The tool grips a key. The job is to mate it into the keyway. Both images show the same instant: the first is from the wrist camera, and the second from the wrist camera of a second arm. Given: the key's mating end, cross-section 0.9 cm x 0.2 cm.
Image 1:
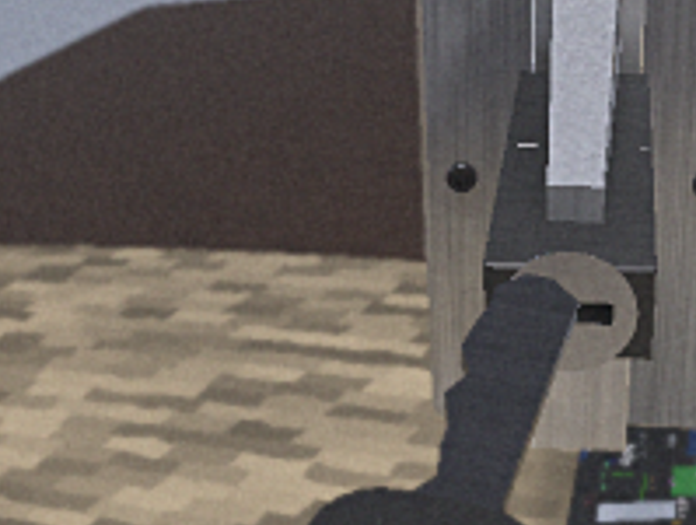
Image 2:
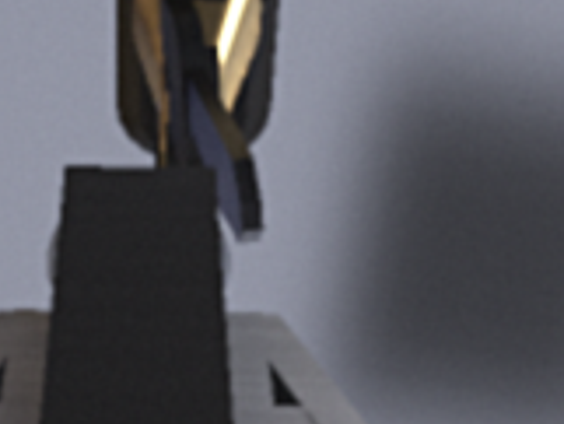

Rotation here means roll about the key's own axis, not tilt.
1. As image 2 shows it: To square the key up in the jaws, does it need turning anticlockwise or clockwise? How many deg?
clockwise, 5°
